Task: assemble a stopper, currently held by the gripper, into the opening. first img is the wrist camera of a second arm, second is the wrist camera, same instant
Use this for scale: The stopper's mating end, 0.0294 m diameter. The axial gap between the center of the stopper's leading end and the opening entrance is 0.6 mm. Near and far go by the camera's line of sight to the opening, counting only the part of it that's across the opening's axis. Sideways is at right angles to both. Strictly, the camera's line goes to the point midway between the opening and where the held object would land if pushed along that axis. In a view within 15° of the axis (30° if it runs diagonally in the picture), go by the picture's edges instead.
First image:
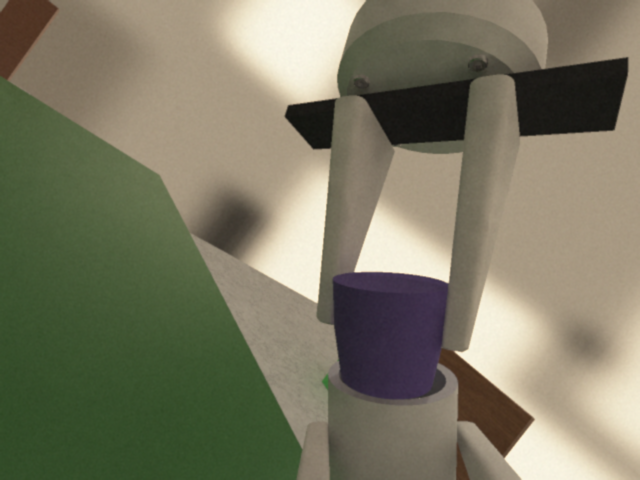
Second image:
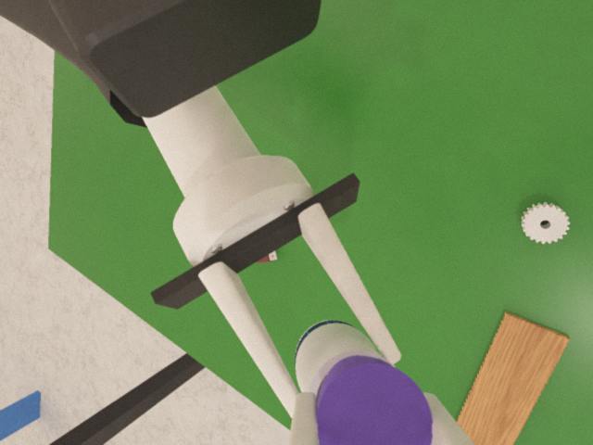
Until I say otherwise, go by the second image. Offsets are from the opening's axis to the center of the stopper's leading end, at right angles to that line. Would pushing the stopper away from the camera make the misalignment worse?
No
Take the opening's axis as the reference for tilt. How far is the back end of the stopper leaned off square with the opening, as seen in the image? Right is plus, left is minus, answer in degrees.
-2°
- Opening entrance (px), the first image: [391, 374]
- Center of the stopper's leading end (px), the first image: [385, 377]
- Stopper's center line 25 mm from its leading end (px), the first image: [389, 287]
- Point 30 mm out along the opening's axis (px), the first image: [392, 269]
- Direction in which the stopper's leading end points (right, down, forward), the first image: [-0.03, 1.00, 0.07]
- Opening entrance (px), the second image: [359, 405]
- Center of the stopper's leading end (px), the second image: [359, 393]
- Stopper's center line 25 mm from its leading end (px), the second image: [373, 421]
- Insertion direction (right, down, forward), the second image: [-0.03, 0.18, 0.98]
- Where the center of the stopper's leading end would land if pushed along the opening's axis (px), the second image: [358, 392]
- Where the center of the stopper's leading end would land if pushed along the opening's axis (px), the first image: [385, 379]
